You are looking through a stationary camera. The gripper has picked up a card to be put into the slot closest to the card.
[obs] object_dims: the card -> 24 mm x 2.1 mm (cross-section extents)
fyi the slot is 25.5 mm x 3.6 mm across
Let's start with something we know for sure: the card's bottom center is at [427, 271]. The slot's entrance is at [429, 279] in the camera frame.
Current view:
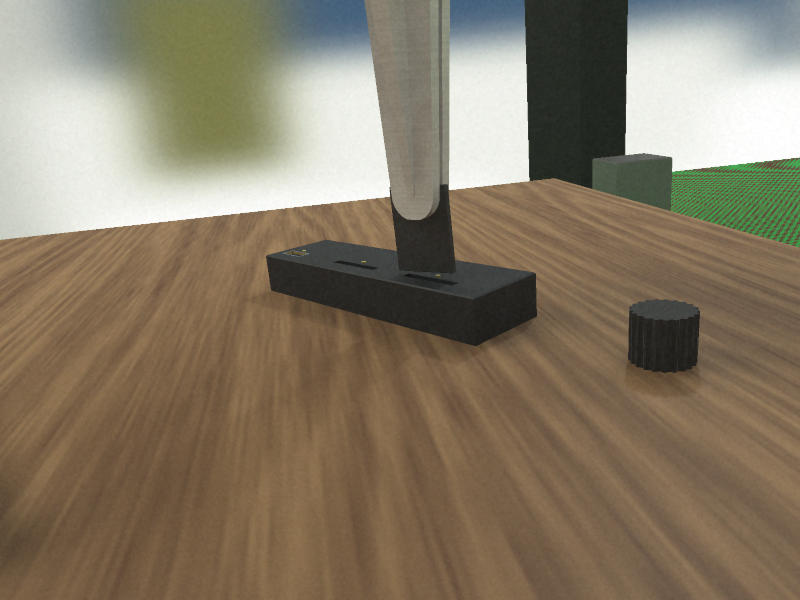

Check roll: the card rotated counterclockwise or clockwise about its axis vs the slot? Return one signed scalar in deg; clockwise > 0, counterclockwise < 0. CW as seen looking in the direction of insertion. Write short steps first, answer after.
Across its bottom, its midline runs from [400, 269] to [454, 272]
Matched to the slot, that would run from [404, 268] to [450, 274]
So it's rolled about 11° counterclockwise
Answer: -11

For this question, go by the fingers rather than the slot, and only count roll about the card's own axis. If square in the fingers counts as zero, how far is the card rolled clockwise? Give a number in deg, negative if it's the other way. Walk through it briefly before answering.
Across its bottom, its midline runs from [400, 269] to [454, 272]
Square in the fingers, that would run from [400, 269] to [454, 272]
So it's rolled about 0°
Answer: 0

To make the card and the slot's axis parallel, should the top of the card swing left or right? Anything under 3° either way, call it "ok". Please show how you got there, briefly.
Bottom at [427, 271]
10 mm back along its center line: [424, 245]
If it were straight, that would be at [425, 245]
The difference has a component of 0.9 px left
At about 2.71 px/mm, that's 0.9 / 2.71 = 0.3 mm
Its top leans asin(0.3 / 10) = 2° that way, so its bottom points right
Answer: ok

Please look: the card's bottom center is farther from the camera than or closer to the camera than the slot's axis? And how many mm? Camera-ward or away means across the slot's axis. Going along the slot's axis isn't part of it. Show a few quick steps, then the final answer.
Bottom at [427, 271], slot at [429, 279]
Gap along the axis ≈ 1.9 mm
Pushed straight in, it lands at [427, 276]
Its miss has a component of 3.3 px farther from the camera
Scale that way ≈ 0.73 px/mm
Offset = 3.3 / 0.73 = 4.5 mm
Answer: 4.5 mm farther

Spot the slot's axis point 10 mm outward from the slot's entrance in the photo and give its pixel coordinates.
[427, 252]

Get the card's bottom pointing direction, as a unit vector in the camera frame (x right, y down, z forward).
[0.12, 0.95, 0.28]

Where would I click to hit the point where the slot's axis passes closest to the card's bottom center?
[429, 274]
